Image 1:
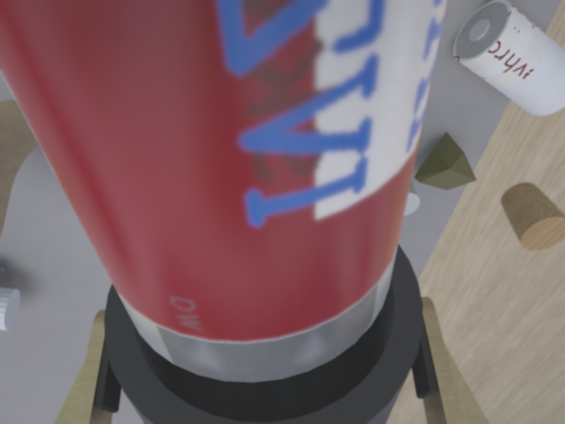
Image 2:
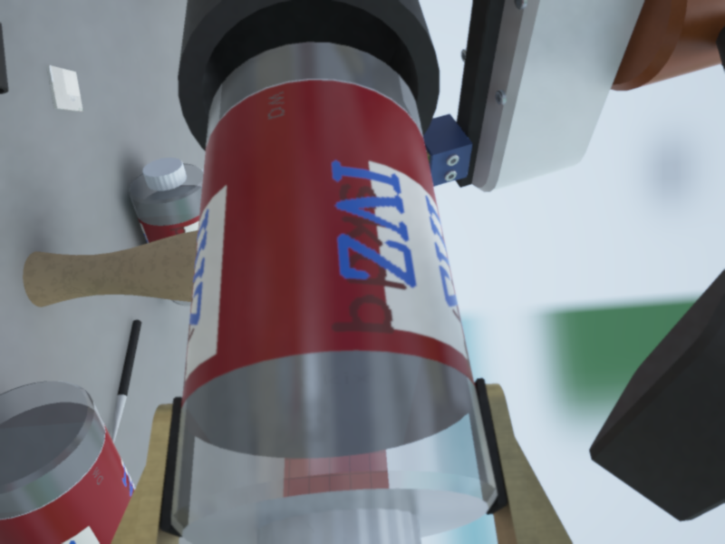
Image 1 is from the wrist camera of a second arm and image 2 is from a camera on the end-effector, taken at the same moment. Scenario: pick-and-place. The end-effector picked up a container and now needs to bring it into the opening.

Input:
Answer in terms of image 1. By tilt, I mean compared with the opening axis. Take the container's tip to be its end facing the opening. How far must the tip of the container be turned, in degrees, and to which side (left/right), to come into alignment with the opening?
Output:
2 degrees, left

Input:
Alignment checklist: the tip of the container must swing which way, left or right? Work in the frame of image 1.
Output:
left

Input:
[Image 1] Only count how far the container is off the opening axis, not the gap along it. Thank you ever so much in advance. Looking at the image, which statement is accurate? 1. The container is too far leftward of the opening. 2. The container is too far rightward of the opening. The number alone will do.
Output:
1

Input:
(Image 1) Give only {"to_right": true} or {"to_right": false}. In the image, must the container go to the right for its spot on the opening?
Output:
{"to_right": true}

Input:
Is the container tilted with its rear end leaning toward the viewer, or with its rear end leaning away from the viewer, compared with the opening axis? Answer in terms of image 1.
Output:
Away
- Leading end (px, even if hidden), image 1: (258, 260)
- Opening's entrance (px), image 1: (264, 287)
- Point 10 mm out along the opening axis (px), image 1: (262, 262)
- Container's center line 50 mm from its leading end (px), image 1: (229, 46)
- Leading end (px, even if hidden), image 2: (315, 129)
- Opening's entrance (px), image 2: (312, 102)
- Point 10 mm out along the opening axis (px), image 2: (315, 125)
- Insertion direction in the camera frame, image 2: [-0.11, -0.80, 0.58]
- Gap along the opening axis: 10.9 mm
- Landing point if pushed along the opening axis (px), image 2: (312, 105)
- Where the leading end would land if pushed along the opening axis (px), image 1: (260, 287)

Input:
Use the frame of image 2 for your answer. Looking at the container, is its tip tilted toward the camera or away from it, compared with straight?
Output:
toward

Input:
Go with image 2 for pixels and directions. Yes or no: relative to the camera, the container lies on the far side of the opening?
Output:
Yes

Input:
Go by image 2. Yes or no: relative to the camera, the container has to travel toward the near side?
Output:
Yes
